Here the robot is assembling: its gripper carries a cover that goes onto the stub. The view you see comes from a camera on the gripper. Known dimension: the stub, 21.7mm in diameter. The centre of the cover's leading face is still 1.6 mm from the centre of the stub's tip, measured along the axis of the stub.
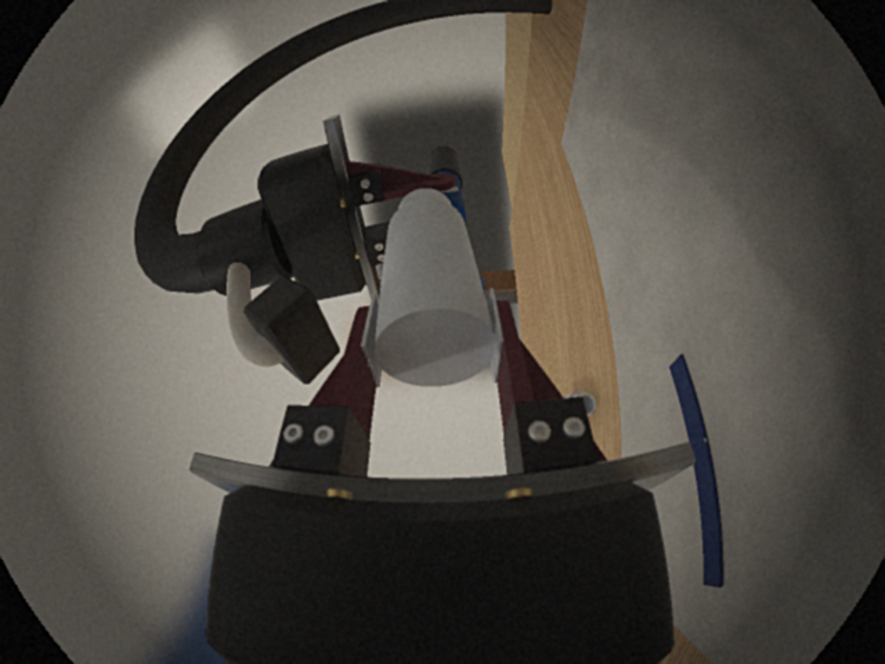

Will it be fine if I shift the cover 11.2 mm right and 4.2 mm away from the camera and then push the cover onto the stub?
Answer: No. Tilt the cover's rear end 4° left, pivoting on its leading end. Then make that move, and guide it straight on.
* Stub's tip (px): (446, 219)
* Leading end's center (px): (425, 213)
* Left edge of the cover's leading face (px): (398, 214)
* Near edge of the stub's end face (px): (447, 204)
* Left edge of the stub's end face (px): (430, 219)
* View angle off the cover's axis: 25°
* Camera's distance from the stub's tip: 16.9 cm
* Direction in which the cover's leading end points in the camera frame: [-0.08, -0.73, 0.67]
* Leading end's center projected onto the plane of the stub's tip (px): (425, 212)
